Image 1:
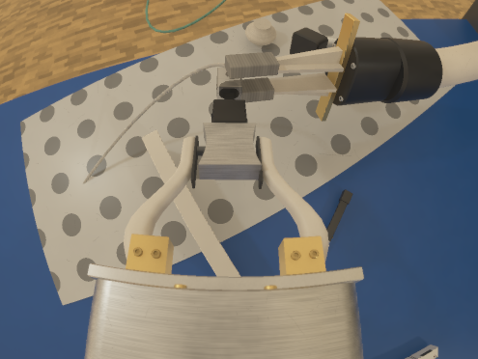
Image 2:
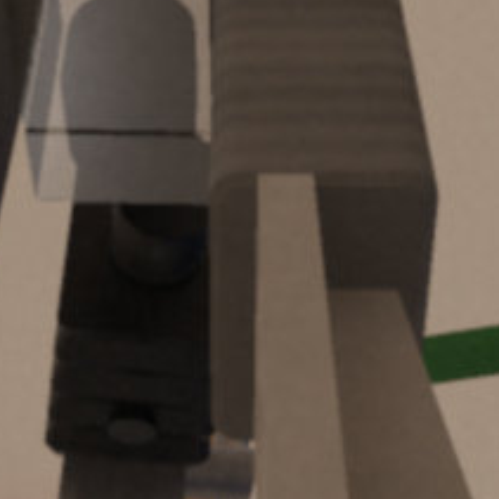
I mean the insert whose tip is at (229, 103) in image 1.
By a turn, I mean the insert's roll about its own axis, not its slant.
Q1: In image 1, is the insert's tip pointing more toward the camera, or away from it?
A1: away
